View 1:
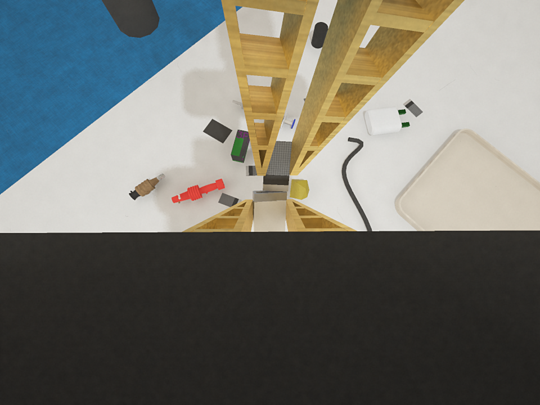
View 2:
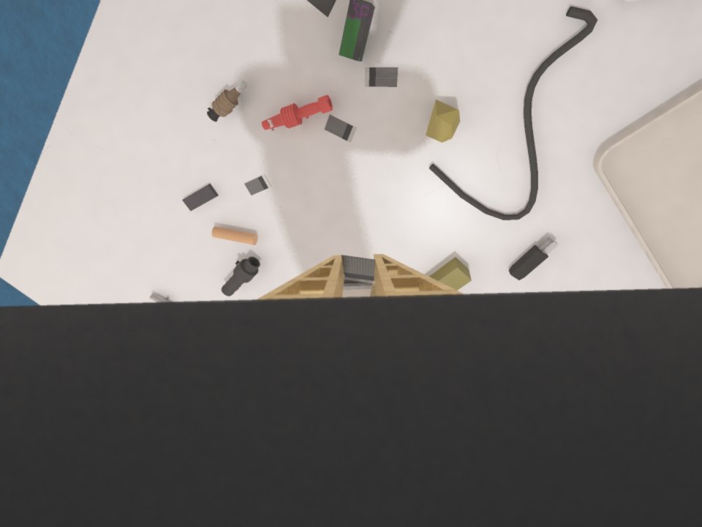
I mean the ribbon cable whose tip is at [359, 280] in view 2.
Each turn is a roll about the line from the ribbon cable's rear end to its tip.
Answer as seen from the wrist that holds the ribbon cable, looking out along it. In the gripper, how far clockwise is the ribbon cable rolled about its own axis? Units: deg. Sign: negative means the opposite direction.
11
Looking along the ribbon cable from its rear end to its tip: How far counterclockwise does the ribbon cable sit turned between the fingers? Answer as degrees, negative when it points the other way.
-11
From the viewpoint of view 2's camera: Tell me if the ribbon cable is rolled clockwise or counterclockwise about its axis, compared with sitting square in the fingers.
Clockwise
